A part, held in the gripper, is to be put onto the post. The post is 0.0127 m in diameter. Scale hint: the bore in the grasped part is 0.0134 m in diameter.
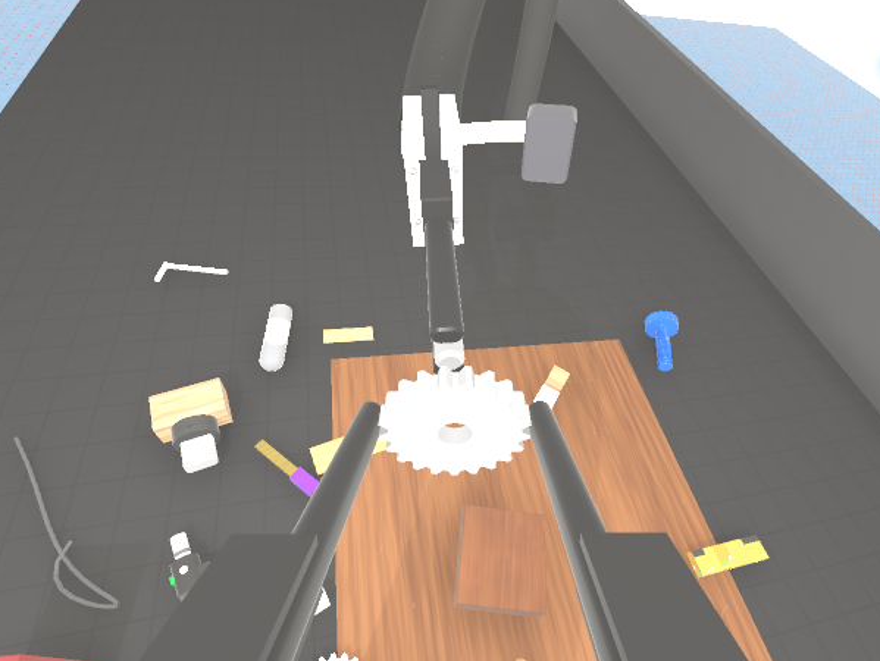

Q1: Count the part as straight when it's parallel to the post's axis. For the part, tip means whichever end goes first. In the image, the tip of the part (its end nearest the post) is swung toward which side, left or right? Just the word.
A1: right
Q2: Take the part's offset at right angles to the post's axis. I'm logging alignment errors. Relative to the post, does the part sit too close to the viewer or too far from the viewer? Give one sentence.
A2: It sits too far from the viewer.
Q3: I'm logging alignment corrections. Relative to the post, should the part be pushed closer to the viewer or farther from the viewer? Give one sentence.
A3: It should be pushed closer to the viewer.
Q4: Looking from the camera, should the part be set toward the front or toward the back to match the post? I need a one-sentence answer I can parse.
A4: It should be set toward the front.
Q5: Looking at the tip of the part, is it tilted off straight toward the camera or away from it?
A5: Away
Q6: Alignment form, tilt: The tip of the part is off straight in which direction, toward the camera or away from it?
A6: The tip is off straight by 5° away from the camera.
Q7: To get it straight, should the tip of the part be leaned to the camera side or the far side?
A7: Lean it 5° to the camera side.
